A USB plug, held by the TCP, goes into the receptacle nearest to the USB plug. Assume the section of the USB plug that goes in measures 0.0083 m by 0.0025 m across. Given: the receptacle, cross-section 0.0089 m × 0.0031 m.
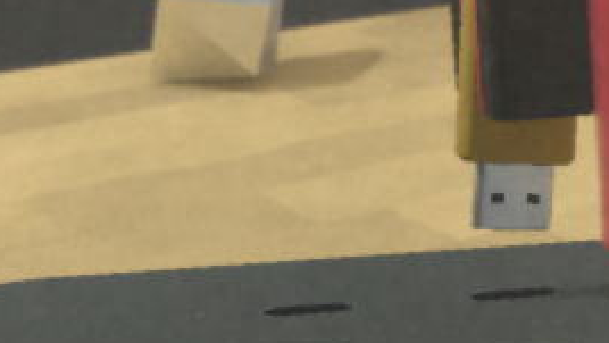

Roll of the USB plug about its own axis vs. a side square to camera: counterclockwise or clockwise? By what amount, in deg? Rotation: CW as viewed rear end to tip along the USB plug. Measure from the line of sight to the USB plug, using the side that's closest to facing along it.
counterclockwise, 13°
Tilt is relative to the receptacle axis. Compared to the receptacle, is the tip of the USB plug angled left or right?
Left.
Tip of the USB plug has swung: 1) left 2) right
1
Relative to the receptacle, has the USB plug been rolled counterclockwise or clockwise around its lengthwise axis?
counterclockwise
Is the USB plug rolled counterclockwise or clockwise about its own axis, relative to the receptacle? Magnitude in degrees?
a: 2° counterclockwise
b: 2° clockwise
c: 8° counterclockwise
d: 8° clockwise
c
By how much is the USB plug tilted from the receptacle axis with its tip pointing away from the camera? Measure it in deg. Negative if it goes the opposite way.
-4
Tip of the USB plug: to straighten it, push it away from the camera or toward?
Away
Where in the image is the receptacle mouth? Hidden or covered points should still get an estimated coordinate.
(513, 294)
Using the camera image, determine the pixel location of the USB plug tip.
(511, 228)
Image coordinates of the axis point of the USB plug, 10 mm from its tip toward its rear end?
(516, 131)
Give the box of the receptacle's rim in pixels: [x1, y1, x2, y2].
[471, 288, 556, 301]
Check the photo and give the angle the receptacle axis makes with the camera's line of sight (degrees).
73°
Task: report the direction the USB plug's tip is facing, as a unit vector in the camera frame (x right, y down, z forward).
[-0.07, 0.99, 0.15]
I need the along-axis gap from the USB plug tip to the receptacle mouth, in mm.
7.0 mm
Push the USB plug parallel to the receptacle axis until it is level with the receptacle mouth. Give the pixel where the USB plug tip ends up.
(514, 294)
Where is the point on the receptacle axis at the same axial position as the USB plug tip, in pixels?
(510, 228)
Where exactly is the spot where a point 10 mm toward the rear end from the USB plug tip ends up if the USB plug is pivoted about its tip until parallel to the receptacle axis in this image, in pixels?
(506, 132)
